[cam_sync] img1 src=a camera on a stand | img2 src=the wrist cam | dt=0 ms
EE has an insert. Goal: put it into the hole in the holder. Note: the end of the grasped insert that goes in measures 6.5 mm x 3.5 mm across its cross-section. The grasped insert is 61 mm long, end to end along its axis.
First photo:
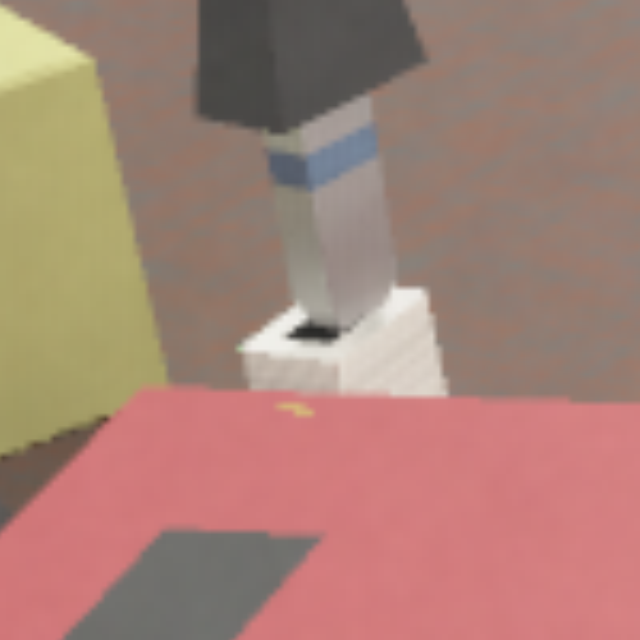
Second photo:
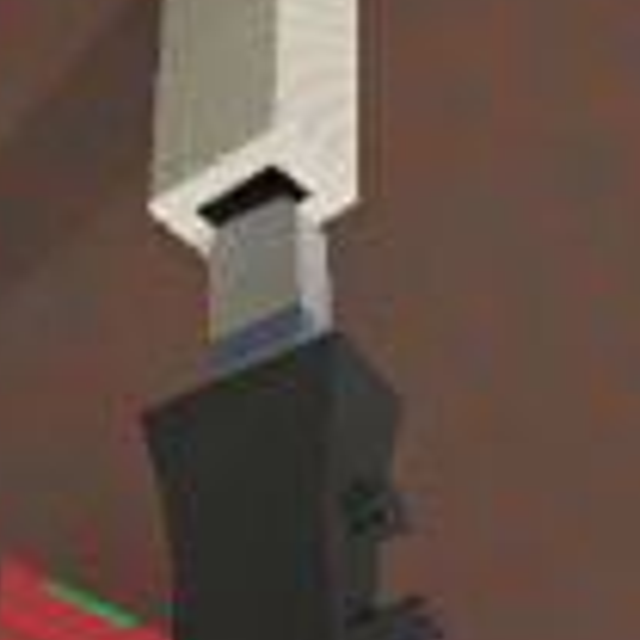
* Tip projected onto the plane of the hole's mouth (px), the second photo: (267, 213)
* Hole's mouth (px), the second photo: (252, 202)
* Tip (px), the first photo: (349, 314)
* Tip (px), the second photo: (267, 219)
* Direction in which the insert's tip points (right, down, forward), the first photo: [0.10, 0.85, 0.52]
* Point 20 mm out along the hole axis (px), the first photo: (275, 37)
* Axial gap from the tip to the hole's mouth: 0.5 mm
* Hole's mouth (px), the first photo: (334, 319)
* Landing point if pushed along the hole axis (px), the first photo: (351, 321)
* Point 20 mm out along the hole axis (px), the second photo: (244, 446)
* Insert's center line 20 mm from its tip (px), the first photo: (302, 27)
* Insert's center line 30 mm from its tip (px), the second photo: (276, 600)
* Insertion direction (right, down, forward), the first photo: [0.13, 0.83, 0.54]
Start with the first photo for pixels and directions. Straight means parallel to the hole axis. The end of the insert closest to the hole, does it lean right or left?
It leans left.
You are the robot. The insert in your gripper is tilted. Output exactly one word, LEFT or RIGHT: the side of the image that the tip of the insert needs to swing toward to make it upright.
RIGHT
